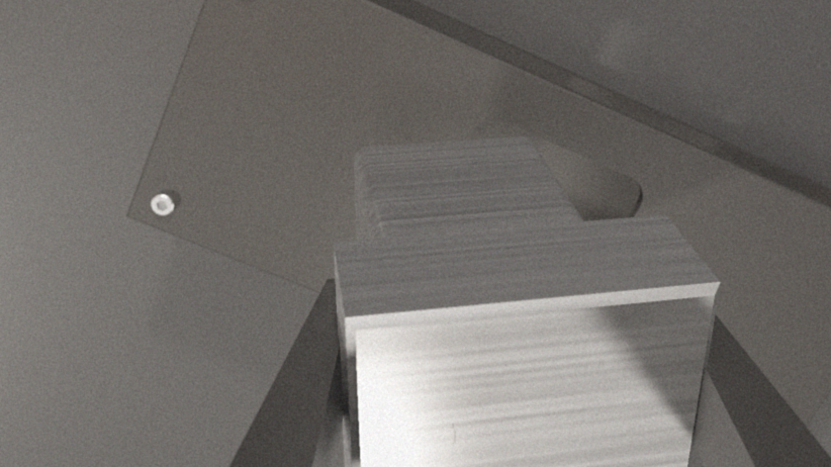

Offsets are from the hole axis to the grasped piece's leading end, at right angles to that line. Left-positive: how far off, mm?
14.2 mm

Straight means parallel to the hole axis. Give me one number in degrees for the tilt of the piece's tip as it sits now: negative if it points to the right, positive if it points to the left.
+10°

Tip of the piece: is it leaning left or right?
Left.

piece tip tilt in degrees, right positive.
-10

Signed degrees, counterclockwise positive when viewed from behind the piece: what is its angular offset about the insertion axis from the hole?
+24

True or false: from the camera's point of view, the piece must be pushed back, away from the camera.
True

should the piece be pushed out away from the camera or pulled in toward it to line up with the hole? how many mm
pushed out away from the camera, 8.9 mm

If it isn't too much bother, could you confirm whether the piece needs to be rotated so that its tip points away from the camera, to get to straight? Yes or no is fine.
Yes

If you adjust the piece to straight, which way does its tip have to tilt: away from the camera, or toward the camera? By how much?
Away from the camera, 7 degrees

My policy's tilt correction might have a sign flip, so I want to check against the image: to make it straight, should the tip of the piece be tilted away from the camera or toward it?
The tip should be tilted away from the camera.
